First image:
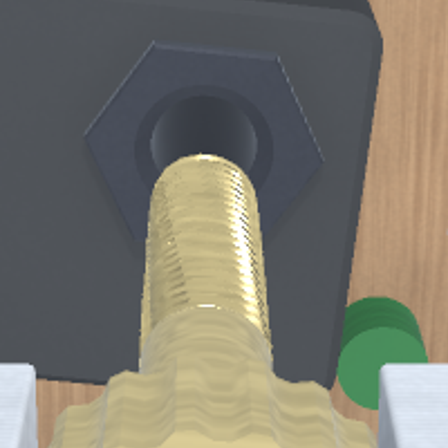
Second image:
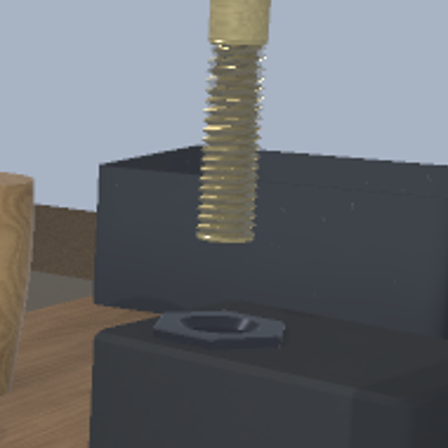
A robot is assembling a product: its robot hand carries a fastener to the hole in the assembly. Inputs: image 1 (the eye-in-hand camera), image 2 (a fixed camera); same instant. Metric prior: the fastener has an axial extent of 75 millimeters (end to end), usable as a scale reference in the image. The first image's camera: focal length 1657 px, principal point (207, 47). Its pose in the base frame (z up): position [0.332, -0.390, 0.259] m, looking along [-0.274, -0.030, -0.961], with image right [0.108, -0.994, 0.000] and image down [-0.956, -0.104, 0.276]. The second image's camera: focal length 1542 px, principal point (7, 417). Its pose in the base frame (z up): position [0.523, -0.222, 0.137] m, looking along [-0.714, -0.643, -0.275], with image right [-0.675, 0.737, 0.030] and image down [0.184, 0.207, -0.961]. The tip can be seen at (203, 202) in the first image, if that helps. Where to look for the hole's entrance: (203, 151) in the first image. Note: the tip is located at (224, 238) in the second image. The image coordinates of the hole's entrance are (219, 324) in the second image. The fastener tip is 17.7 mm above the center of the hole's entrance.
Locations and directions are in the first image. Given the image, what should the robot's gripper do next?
It's lined up and straight, so guide it straight in.
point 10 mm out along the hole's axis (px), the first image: (203, 180)
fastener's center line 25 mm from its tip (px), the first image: (204, 299)
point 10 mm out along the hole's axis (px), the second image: (223, 276)
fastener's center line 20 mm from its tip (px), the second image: (231, 138)
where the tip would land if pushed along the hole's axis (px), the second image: (219, 324)
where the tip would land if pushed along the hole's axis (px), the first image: (203, 148)
